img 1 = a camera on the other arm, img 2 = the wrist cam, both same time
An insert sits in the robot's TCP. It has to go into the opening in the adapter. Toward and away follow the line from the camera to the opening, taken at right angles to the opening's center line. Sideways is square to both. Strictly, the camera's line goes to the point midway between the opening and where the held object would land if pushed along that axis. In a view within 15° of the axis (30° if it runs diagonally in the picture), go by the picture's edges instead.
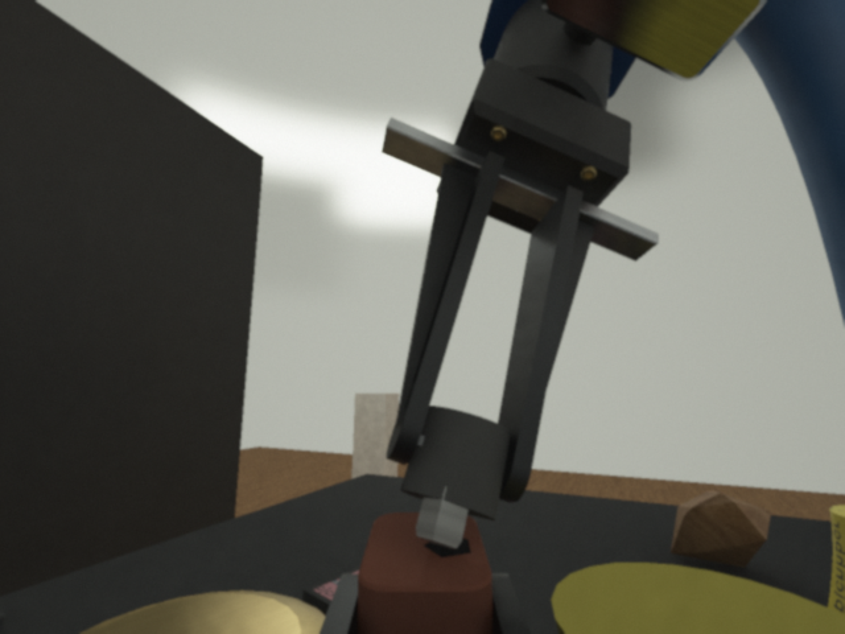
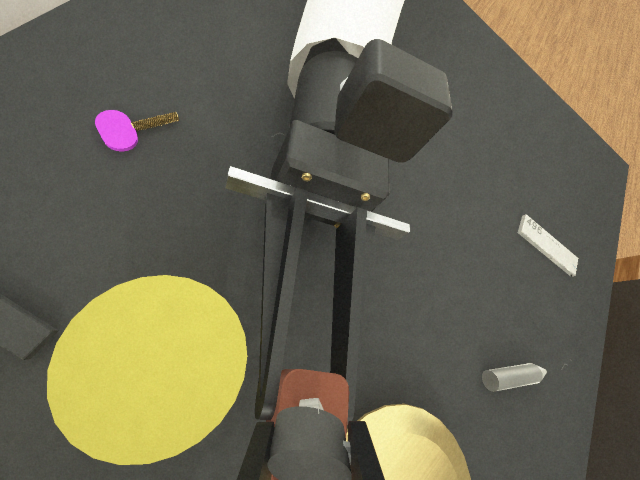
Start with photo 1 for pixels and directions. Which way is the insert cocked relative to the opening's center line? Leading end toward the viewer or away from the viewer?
toward
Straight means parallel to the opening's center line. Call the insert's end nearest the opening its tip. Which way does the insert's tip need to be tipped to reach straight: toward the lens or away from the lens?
Away from the lens, by 27.6°.
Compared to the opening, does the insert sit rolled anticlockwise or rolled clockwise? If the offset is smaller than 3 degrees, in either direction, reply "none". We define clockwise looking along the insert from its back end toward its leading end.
none
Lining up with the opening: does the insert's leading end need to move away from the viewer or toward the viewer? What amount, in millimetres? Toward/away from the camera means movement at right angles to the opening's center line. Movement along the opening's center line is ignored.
4 mm away
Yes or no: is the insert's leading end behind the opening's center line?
no
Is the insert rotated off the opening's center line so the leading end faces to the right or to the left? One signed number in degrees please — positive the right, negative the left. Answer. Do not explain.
-14.9
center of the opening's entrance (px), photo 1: (448, 545)
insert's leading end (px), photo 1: (438, 543)
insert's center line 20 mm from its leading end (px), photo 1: (458, 457)
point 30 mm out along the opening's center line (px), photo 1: (448, 418)
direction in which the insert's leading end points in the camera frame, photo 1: [-0.28, 0.82, -0.50]
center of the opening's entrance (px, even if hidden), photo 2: (299, 421)
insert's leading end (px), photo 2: (310, 409)
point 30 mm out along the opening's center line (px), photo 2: (333, 436)
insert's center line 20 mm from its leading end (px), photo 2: (310, 445)
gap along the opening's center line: 3 mm
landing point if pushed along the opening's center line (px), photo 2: (308, 408)
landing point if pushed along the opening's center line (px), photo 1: (438, 554)
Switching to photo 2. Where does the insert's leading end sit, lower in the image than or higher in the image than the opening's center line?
higher
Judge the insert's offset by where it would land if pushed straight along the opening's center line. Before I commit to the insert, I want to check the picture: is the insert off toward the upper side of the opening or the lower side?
It's off toward the upper side in the picture.
